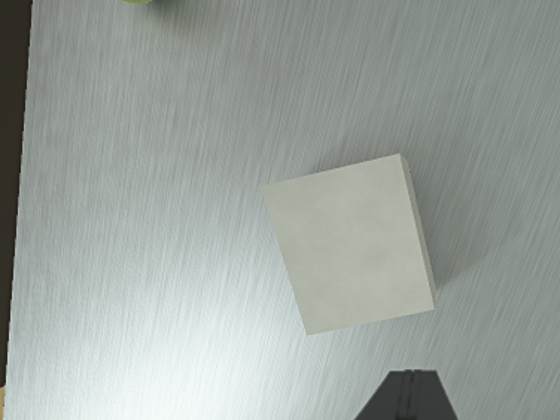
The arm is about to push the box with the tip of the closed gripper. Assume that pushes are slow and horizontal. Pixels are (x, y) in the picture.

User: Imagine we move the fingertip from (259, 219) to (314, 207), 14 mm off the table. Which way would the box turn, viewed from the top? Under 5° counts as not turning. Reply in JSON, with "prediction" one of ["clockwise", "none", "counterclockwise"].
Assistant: {"prediction": "clockwise"}
